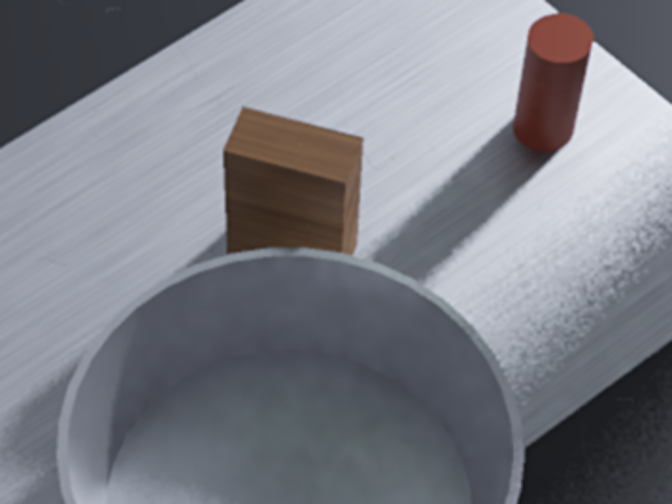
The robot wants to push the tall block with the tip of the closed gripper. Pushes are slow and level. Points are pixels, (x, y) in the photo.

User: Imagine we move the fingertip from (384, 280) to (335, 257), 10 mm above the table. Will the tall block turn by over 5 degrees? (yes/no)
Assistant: no
